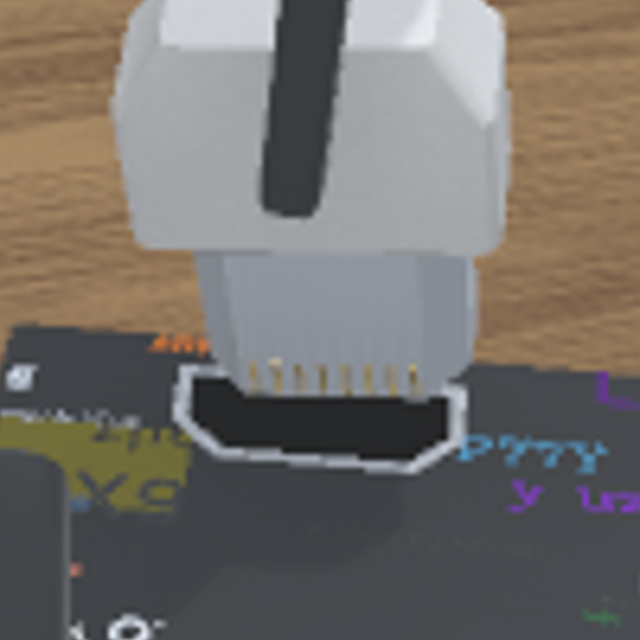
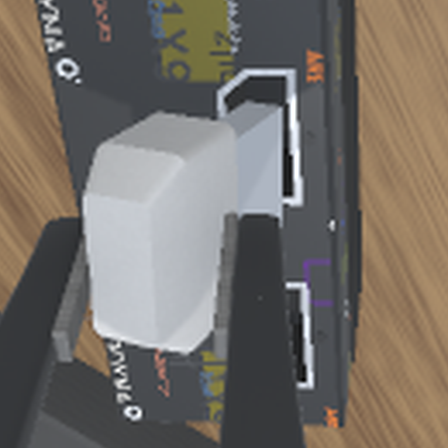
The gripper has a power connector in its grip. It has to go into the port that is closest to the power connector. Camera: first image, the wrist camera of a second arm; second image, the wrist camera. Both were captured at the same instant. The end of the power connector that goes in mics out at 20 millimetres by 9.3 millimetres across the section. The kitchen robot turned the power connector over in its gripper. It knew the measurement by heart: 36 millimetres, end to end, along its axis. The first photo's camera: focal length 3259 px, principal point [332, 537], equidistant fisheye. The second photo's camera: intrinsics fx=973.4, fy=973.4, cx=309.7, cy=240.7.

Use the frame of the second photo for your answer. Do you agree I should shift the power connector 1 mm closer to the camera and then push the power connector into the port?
No. Tilt the power connector's back end 18 degrees right, pivoting on its tip. Turn it 2 degrees counterclockwise, as seen from its back end. Then make that move, and push it straight in.
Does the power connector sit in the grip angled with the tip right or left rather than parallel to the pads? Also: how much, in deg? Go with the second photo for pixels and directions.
23 degrees right
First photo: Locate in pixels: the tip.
[342, 351]
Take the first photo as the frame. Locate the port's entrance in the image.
[318, 420]
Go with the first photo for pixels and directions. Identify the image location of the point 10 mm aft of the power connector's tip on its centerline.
[332, 263]
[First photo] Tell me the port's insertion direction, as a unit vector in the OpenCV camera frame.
[-0.06, 0.80, 0.60]
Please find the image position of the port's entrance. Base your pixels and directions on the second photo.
[259, 139]
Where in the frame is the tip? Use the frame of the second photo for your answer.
[253, 167]
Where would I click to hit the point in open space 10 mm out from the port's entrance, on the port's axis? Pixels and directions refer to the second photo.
[249, 170]
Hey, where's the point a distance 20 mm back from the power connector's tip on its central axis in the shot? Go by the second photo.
[188, 218]
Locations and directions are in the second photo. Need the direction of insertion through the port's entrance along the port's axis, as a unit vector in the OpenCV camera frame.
[0.10, -0.53, 0.84]
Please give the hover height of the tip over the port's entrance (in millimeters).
7
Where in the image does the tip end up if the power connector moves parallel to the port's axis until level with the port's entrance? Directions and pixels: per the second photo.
[260, 147]
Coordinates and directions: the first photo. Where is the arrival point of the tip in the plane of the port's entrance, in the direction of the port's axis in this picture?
[337, 421]
